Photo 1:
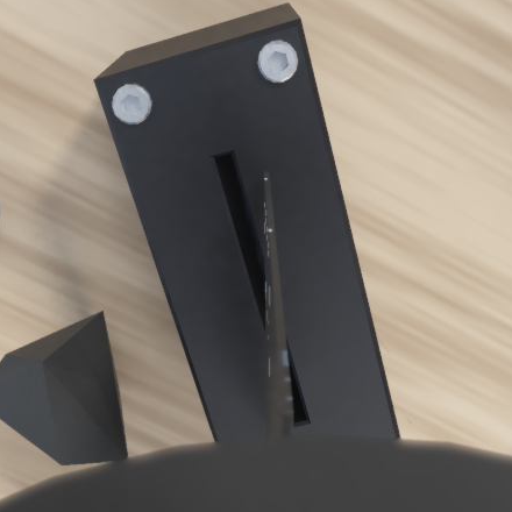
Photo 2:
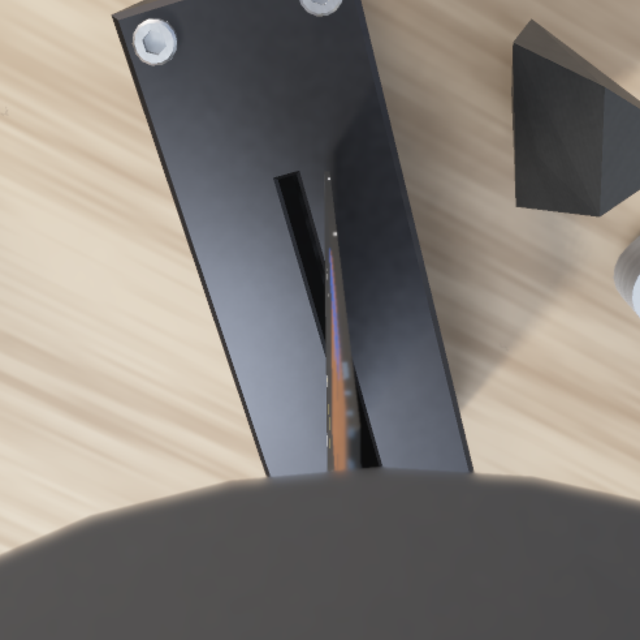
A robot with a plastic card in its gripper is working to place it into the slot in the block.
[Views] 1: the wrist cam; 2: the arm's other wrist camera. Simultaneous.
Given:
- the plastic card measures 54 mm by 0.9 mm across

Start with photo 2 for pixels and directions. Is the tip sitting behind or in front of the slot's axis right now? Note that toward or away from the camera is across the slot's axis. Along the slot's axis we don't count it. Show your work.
Photo 2: tip at (328, 330), slot at (332, 334)
Photo 1: tip at (267, 313), slot at (263, 298)
Let g be the gap along the axis, d the offset away from photo 2's camera, and s the offset to the right in photo 2
s ≈ -0.6 mm
In photo 2 it looks -0.6 mm out along the axis: 0.38 g + 0.92 d = -0.6
In photo 1 it looks 2.9 mm out along the axis: 0.37 g - 0.93 d + 0.01 s = 2.9
Solving: g = 3.0 mm, d = -1.9 mm
So: In front

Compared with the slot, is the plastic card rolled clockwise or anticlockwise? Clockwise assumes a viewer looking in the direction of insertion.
Clockwise
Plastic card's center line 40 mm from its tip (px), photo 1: (273, 420)
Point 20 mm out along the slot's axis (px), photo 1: (265, 342)
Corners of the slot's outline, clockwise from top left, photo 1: (214, 158), (231, 154), (307, 421), (291, 425)
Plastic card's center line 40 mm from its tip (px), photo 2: (336, 447)
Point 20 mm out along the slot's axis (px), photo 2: (335, 384)
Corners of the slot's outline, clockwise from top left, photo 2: (277, 180), (296, 175), (380, 470), (363, 474)
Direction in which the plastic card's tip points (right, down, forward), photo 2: [0.02, -0.39, 0.92]
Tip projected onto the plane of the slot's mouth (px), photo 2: (327, 324)
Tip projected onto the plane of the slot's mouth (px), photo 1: (267, 307)

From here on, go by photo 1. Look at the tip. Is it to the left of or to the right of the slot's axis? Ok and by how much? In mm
Right, 0.6 mm

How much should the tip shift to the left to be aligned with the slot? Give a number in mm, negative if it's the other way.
0.6

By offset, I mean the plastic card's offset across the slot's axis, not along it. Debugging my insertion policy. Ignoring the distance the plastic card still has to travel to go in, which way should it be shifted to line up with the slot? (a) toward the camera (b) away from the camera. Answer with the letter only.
a

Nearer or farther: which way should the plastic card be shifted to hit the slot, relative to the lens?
Nearer
